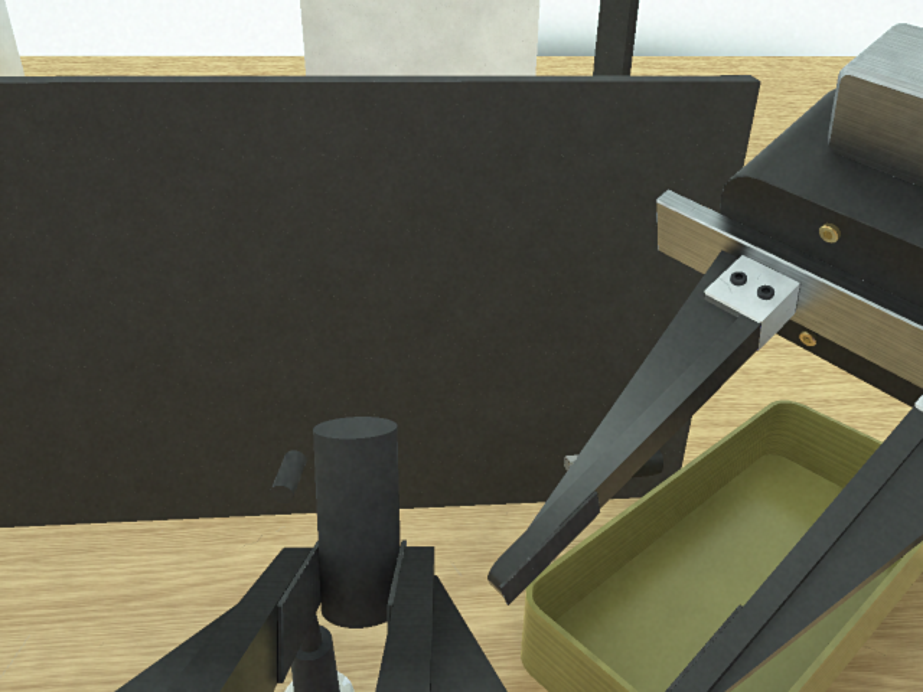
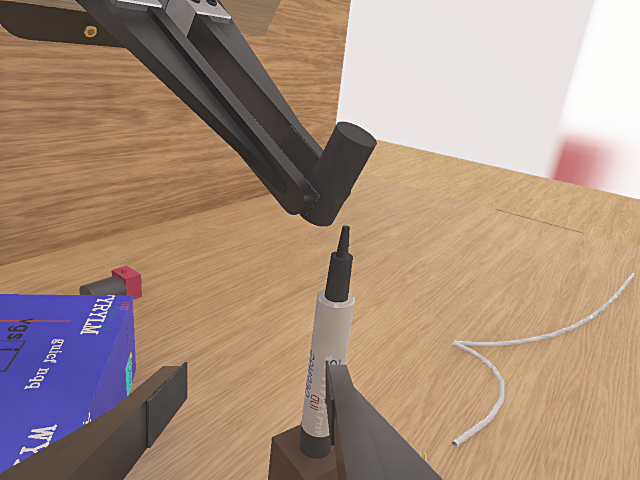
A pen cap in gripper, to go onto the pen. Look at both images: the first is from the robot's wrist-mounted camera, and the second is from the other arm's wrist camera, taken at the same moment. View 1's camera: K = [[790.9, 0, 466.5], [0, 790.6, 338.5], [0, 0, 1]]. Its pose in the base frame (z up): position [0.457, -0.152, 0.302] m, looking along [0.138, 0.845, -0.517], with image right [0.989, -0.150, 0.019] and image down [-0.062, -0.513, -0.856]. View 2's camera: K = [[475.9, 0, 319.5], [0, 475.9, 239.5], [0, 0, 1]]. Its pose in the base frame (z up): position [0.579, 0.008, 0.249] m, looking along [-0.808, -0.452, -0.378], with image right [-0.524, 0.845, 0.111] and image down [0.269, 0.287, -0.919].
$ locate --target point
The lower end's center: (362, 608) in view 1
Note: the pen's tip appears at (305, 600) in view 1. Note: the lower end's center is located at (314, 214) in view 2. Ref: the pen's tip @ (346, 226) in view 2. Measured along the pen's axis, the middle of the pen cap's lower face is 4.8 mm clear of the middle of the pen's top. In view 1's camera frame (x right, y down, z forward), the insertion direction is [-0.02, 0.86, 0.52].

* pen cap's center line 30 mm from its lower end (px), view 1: (355, 427)
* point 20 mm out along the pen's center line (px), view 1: (294, 513)
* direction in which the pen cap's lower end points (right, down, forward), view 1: [0.01, 0.99, 0.15]
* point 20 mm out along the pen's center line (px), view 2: (354, 168)
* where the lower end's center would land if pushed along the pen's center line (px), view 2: (313, 228)
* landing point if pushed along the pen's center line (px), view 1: (363, 628)

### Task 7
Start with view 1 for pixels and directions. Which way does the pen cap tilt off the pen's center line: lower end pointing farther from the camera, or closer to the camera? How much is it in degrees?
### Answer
closer, 22°

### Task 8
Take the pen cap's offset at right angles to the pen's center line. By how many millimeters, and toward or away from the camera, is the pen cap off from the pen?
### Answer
7.7 mm toward the camera.

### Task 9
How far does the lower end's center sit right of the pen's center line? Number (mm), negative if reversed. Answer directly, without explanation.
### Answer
+9.0

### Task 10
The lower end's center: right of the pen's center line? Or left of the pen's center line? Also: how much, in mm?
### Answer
right, 9.0 mm

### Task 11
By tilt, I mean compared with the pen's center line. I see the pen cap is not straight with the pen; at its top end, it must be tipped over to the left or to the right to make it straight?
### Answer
It must be tipped to the left.

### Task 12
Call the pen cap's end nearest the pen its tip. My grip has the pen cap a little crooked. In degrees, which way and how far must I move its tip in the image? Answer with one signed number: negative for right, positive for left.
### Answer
-3°

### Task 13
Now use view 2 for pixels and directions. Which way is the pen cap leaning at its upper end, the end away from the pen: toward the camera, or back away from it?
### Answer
Toward the camera

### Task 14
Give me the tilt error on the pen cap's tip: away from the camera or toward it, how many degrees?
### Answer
Away from the camera, 12°

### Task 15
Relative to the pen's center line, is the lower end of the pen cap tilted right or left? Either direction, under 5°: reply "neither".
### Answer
left

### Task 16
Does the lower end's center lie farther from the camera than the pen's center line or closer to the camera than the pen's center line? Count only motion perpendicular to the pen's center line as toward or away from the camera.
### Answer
closer

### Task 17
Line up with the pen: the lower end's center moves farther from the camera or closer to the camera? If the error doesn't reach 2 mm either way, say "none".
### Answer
farther
